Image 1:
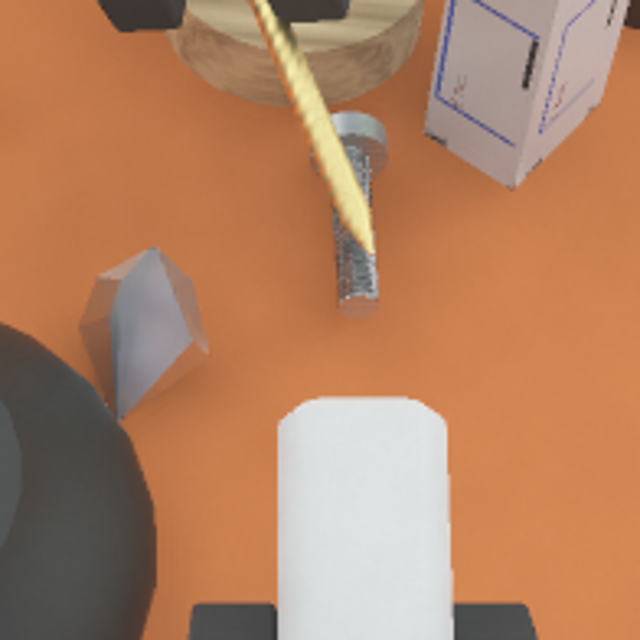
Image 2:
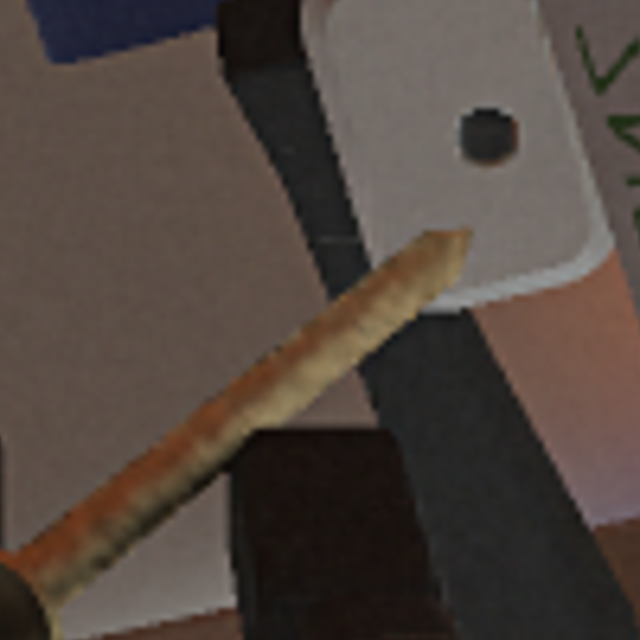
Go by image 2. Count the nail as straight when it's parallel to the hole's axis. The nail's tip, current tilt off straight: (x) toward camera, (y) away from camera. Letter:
x
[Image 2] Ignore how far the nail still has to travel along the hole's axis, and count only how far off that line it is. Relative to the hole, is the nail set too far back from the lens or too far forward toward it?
Too far forward toward the lens, 1.2 mm.
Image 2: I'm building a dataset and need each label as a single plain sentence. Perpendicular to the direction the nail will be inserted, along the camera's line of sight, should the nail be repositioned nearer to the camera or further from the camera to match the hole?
It should be repositioned further from the camera.
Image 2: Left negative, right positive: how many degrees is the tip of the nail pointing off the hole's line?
18.8°
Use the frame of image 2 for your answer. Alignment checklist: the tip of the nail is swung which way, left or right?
right
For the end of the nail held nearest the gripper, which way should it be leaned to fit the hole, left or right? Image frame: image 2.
right
